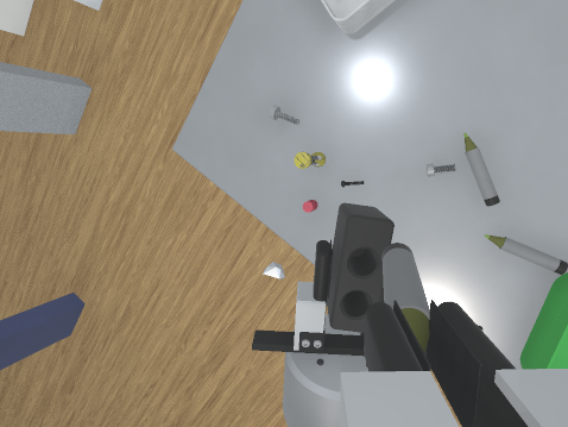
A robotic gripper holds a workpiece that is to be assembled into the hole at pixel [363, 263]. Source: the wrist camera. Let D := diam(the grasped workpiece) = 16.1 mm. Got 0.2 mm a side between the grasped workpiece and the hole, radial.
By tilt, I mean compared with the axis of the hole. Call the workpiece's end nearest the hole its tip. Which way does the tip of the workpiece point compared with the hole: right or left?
Right
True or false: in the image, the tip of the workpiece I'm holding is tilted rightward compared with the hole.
True
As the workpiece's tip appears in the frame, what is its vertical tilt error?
Tip tilted up
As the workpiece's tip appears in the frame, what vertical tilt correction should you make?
Tip tilted down
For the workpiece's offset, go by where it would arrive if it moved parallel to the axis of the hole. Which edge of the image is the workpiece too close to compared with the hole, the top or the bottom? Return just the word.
top
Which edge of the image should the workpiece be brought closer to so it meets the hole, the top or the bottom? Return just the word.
bottom
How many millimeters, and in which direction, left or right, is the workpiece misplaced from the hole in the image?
15.5 mm, right
